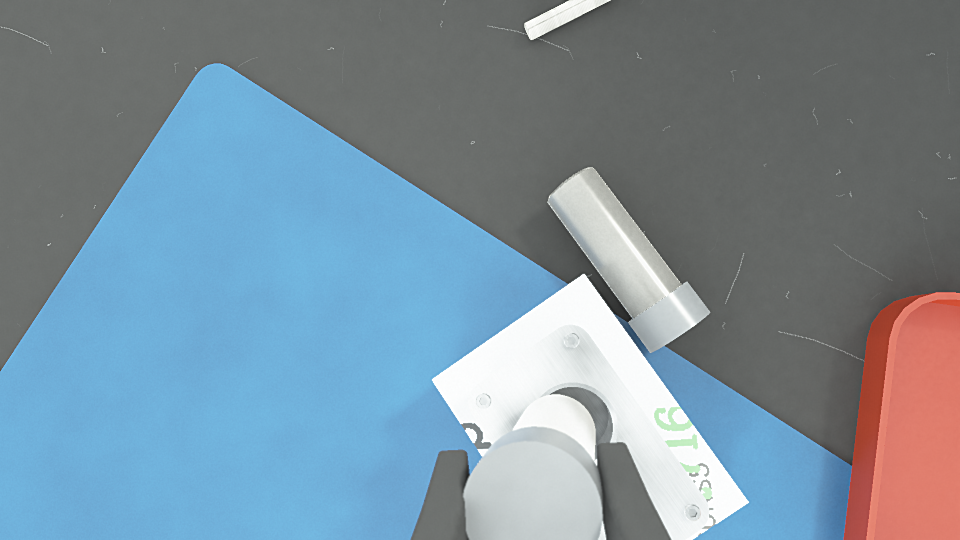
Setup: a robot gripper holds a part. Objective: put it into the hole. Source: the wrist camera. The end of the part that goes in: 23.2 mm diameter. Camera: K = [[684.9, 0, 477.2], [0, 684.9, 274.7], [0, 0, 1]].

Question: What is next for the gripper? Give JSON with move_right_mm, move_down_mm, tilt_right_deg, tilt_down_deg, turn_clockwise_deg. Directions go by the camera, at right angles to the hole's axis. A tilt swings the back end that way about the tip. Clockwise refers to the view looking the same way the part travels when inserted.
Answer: {"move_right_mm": 4.9, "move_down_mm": -1.4, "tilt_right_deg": 2, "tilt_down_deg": -5, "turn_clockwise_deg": 0}
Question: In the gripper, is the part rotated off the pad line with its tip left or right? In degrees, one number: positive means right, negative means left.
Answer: 7
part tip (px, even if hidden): [557, 432]
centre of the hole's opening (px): [573, 426]
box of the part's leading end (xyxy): [522, 397, 591, 466]
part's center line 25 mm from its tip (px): [550, 452]
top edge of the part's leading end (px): [556, 397]
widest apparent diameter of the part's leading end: 70 px
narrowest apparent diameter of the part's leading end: 67 px
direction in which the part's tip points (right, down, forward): [0.18, 0.01, 0.98]
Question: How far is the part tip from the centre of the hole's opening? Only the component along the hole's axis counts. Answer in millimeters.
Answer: Can't tell exactly from nearly end-on: about 0 to 23 mm. A look from the side would settle it.
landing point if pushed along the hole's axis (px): [557, 431]
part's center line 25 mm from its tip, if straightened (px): [554, 444]
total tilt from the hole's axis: 6°
